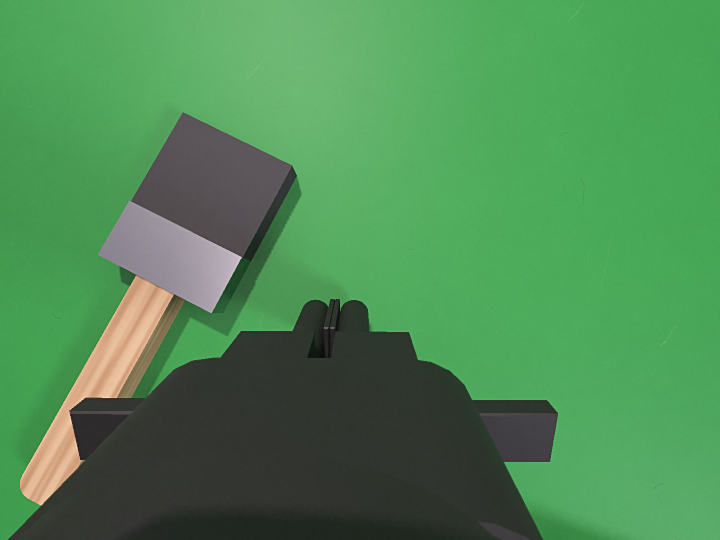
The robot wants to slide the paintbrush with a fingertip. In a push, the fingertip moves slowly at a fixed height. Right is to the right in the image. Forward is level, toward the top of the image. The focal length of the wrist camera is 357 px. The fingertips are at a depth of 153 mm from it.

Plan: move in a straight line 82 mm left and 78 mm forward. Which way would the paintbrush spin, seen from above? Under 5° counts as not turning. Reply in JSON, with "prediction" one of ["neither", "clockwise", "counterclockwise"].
{"prediction": "counterclockwise"}

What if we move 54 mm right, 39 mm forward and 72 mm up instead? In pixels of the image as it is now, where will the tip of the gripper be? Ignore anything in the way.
(542, 163)

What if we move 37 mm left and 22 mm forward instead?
(249, 266)

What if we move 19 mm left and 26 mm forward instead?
(292, 259)
